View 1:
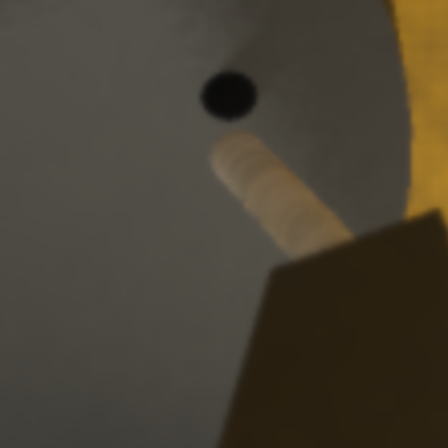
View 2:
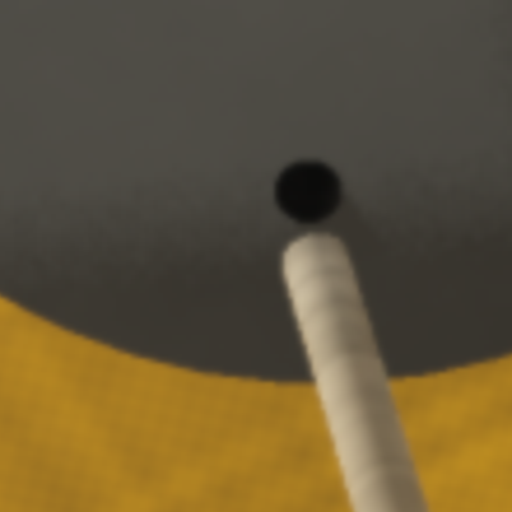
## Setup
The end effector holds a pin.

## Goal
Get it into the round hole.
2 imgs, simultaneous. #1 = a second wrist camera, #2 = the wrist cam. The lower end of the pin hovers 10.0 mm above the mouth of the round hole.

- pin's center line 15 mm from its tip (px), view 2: (362, 416)
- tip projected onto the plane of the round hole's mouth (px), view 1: (233, 92)
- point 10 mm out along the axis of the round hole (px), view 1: (231, 159)
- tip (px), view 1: (236, 155)
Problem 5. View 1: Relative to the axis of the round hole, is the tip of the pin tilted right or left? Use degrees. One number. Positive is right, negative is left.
-13
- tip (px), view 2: (314, 257)
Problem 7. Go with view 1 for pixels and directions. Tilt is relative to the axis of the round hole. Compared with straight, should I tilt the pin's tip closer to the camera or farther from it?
Closer to the camera.
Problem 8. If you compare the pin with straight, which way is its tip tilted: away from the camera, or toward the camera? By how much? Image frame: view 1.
Away from the camera, 15 degrees
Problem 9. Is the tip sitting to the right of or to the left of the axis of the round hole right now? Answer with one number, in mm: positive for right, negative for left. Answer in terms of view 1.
+0.4
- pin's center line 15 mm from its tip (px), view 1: (285, 208)
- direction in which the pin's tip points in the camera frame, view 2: [-0.24, -0.65, 0.72]
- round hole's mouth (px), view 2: (308, 191)
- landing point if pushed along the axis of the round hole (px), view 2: (311, 198)
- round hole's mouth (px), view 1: (229, 96)
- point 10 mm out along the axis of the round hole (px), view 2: (310, 250)
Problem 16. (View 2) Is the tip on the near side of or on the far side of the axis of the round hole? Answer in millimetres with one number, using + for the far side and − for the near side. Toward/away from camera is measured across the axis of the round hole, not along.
+0.5
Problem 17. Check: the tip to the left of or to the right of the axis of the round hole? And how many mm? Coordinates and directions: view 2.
0.2 mm right
